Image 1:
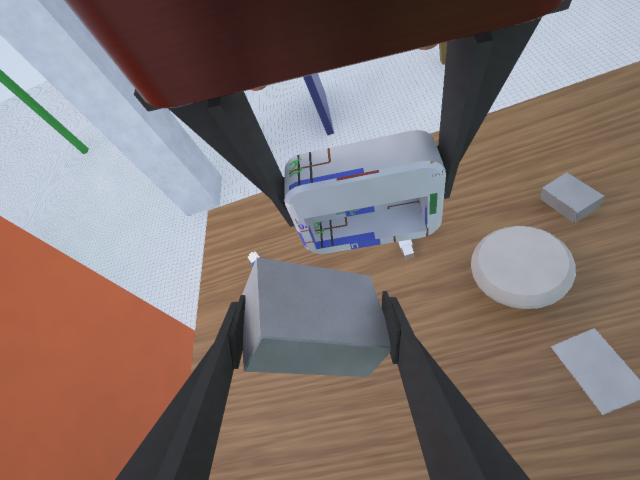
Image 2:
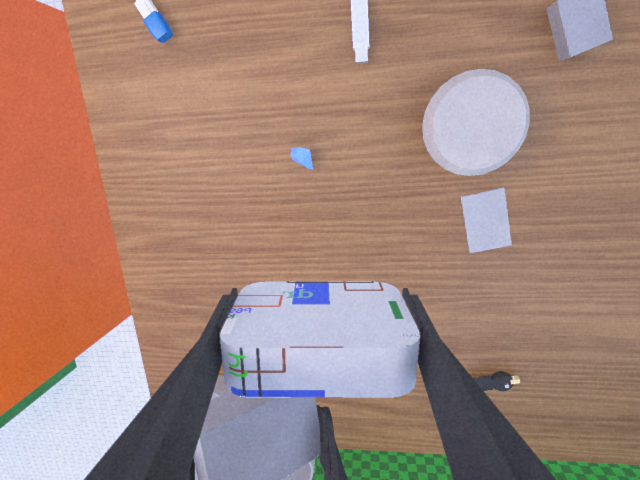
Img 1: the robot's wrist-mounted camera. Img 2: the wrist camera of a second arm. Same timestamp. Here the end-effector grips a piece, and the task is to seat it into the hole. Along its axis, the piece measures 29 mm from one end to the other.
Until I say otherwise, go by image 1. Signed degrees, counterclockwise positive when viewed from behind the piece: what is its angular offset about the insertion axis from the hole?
-36
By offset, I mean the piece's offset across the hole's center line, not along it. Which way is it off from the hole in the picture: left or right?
Left
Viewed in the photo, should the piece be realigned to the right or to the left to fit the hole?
Right
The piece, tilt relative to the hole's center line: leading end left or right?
Left
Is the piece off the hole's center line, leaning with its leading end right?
No
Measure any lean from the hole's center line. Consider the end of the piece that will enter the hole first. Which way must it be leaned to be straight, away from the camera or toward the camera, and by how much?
Toward the camera, 11°
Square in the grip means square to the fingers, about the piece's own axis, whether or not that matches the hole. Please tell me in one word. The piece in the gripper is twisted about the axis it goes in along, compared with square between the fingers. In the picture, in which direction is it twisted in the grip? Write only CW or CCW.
CW
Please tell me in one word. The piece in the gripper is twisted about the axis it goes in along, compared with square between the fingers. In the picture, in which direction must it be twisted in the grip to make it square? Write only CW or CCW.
CCW
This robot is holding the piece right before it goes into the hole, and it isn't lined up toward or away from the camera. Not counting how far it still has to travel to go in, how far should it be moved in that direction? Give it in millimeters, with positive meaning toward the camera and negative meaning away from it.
+3.6 mm
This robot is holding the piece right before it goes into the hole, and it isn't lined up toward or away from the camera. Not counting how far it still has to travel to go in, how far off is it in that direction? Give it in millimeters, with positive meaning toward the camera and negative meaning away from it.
-3.6 mm
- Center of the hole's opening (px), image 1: (367, 224)
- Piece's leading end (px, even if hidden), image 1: (307, 283)
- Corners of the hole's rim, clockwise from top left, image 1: (303, 218), (428, 195), (427, 230), (316, 249)
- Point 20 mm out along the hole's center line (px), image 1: (375, 272)
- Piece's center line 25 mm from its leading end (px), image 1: (319, 348)
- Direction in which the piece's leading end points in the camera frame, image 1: [-0.16, -0.67, 0.73]
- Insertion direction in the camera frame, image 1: [-0.05, -0.81, 0.58]
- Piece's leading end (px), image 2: (250, 394)
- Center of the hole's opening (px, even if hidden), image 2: (318, 346)
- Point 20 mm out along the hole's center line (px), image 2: (318, 397)
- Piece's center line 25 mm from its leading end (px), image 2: (262, 461)
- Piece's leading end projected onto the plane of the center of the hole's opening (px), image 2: (246, 345)
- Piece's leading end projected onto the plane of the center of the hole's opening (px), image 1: (305, 237)
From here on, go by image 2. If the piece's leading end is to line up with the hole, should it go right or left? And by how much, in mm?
Right, 23.0 mm
